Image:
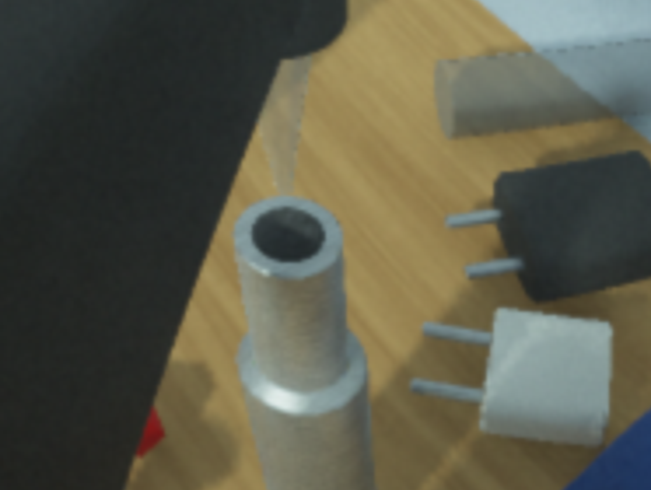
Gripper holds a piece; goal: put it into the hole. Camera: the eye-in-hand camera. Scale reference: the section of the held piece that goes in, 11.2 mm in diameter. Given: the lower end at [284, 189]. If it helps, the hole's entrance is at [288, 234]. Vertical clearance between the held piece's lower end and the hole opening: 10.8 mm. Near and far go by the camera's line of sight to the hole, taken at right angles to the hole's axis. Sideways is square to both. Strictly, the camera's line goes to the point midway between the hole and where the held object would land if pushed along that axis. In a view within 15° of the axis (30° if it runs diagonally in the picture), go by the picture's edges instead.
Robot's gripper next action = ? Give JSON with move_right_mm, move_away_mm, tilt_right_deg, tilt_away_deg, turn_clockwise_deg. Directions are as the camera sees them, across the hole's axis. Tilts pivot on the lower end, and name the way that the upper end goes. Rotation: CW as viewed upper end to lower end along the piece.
{"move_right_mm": 0.0, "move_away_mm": -0.1, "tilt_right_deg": 0, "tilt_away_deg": 0, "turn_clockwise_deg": 0}
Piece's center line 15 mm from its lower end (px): [279, 120]
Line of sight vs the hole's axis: 39°
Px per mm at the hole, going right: 6.4
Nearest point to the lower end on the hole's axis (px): [284, 190]
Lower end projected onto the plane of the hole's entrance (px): [288, 234]
